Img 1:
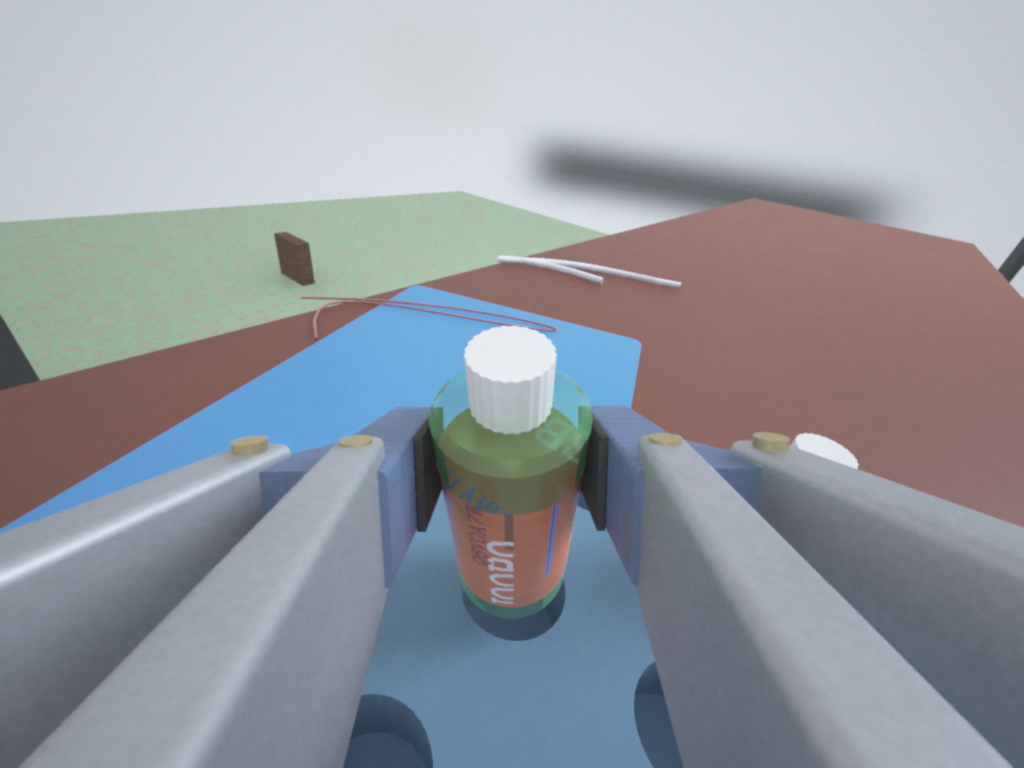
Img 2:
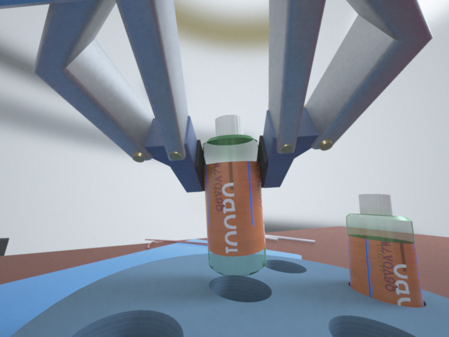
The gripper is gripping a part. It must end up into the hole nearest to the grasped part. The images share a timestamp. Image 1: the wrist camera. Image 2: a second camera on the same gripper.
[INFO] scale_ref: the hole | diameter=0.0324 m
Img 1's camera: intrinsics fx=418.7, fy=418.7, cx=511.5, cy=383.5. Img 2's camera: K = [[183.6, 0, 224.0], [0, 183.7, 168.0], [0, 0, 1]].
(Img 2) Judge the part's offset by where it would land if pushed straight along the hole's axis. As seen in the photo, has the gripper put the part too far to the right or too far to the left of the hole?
It has put it too far to the left.
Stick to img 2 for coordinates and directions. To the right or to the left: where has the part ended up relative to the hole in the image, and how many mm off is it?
To the left, 2 mm
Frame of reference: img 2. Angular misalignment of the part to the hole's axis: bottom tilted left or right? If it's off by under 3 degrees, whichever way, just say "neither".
Right
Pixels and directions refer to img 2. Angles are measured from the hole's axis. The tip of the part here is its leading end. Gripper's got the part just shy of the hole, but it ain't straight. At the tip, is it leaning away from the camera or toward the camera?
Away
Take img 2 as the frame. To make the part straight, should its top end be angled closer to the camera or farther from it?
It should be angled farther from the camera.
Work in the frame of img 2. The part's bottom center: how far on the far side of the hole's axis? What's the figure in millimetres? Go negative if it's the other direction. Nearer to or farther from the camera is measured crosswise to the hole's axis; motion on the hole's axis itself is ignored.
0
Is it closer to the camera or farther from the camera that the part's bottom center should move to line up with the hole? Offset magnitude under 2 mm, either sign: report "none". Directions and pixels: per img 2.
none
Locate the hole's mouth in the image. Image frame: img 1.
[513, 585]
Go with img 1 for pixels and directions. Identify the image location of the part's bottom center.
[511, 564]
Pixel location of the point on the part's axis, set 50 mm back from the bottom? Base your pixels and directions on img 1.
[511, 458]
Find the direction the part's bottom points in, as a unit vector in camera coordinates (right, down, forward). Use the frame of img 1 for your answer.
[0.00, 0.74, 0.67]
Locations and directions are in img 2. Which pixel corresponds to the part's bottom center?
[237, 263]
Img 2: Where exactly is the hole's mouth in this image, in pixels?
[239, 286]
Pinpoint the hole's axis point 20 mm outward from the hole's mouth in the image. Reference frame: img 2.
[241, 245]
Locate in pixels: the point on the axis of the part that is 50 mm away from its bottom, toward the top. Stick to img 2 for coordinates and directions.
[231, 170]
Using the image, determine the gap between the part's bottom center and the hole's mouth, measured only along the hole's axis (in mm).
11 mm
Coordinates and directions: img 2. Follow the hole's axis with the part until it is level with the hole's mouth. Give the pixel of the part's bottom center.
[236, 286]
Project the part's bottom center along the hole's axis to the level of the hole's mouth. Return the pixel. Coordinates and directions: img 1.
[507, 585]
